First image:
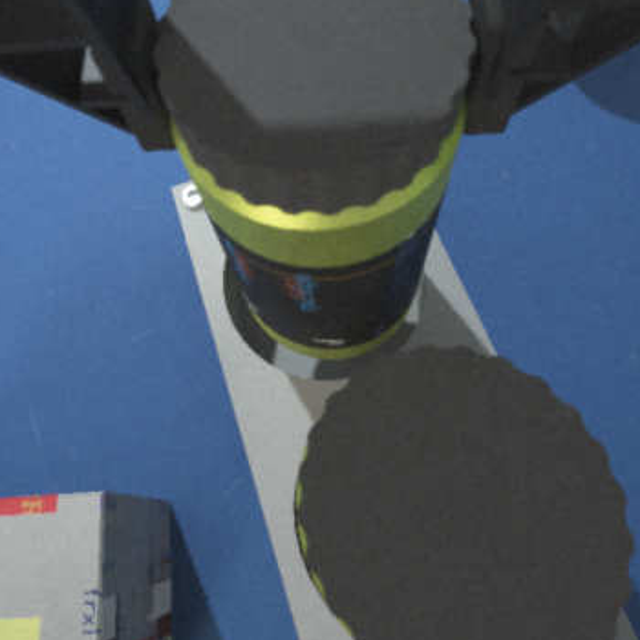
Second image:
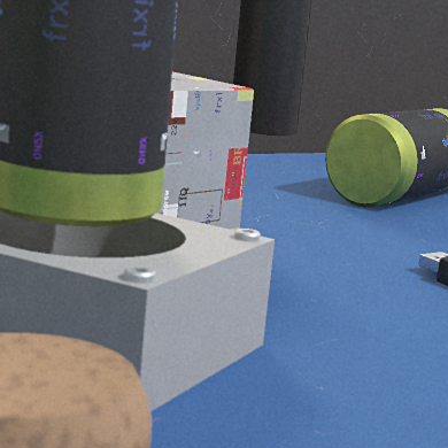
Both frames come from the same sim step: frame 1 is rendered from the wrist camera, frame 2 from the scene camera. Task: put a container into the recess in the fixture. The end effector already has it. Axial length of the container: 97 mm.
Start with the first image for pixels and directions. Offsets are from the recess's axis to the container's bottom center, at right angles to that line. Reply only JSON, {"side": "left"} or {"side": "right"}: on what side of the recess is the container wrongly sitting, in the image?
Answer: {"side": "right"}

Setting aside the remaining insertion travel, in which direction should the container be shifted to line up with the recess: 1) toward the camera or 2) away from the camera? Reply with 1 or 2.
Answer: 2
